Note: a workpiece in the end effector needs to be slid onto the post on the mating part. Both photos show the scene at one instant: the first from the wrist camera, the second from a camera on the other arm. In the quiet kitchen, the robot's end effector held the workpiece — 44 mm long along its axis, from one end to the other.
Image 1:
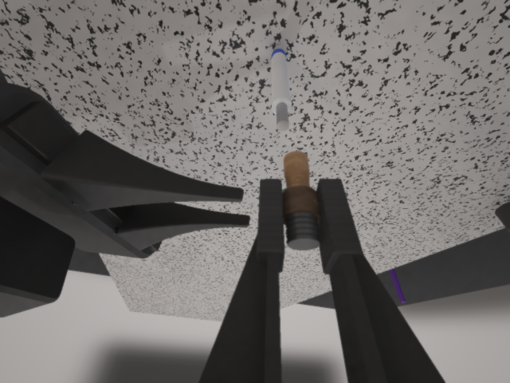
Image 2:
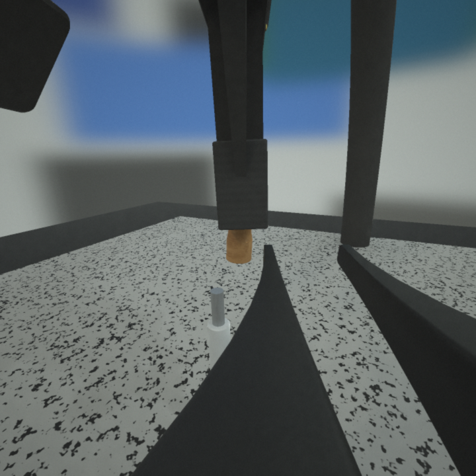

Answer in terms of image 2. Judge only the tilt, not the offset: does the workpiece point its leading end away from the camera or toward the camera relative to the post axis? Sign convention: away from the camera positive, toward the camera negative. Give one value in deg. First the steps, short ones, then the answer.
Leading end at (238, 259)
10 mm back along its center line: (239, 238)
If it were straight, that would be at (238, 238)
The difference has a component of 0.0 px toward the camera
At about 0.69 px/mm, that's 0.0 / 0.69 = 0.0 mm
Its tail end leans asin(0.0 / 10) = 0° that way
So: 0
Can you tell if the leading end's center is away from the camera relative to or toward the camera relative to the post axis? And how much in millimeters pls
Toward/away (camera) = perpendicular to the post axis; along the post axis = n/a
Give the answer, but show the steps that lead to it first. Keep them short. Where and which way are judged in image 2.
Image 2: leading end at (238, 259), post at (216, 290)
Image 1: leading end at (295, 159), post at (282, 126)
Let g be the gap along the axis, d the offset away from image 2's camera, and s the offset to the right in image 2
s ≈ 10.6 mm
In image 2 it looks 13.7 mm out along the axis: 0.87 g + 0.49 d - 0.02 s = 13.7
In image 1 it looks 5.0 mm across the axis (right is positive): 1.0 d + 0.01 s = 5.0
Solving: g = 13.2 mm, d = 4.9 mm
So: away, 4.9 mm
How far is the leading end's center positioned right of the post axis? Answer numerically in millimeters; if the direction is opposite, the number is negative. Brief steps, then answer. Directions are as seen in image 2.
Leading end at (238, 259), post at (216, 290)
Gap along the axis ≈ 13.2 mm
Pushed straight on, it lands at (239, 284)
Its miss has a component of 22.5 px right
Scale that way ≈ 2.13 px/mm
Offset = 22.5 / 2.13 = 10.6 mm
So: 10.6
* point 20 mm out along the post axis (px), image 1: (284, 152)
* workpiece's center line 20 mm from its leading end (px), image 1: (298, 192)
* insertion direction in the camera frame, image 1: [0.05, -0.78, 0.63]
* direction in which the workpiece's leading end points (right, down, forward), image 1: [0.05, -0.81, 0.58]
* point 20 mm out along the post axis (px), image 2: (214, 249)
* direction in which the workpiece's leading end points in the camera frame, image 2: [-0.04, 0.95, 0.31]
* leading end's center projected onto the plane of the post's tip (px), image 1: (293, 142)
